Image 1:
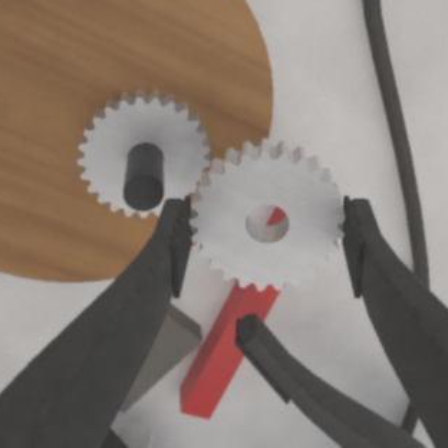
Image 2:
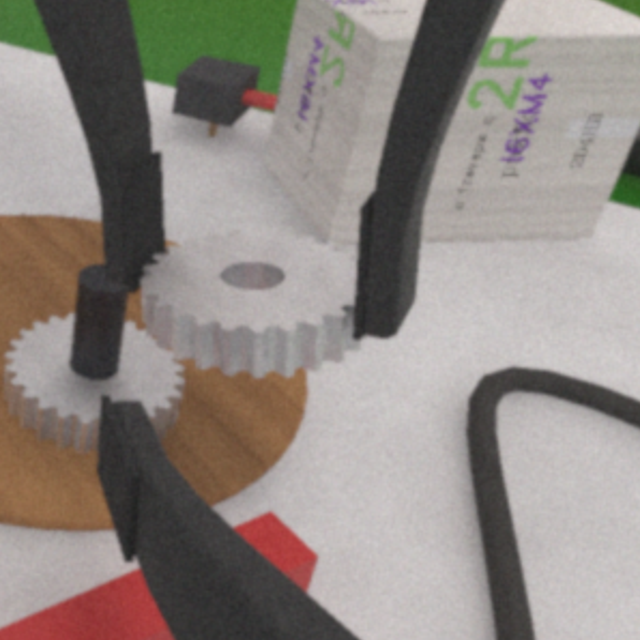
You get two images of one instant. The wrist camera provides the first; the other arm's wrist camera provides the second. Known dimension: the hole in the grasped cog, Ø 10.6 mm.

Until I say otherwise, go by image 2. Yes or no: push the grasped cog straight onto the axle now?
No. Swing the grasped cog's rear end 10° right and 4° towards the camera, pivoting on its leading end. Move the grasped cog 27.5 mm left and 14.1 mm away from the camera. Then slide it straight on.
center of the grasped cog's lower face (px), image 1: (267, 207)
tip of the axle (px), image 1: (143, 193)
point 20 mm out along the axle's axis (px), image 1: (141, 233)
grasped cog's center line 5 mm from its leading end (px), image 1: (267, 217)
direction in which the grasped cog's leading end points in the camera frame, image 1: [0.00, -0.30, 0.95]
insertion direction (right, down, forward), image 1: [-0.18, -0.30, 0.94]
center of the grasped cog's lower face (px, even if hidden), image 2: (252, 318)
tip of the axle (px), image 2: (104, 277)
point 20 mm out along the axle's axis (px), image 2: (114, 188)
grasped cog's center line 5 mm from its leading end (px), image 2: (252, 293)
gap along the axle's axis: 5.8 mm
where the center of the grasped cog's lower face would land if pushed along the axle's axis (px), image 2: (246, 344)
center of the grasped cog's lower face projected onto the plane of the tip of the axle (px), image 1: (263, 197)
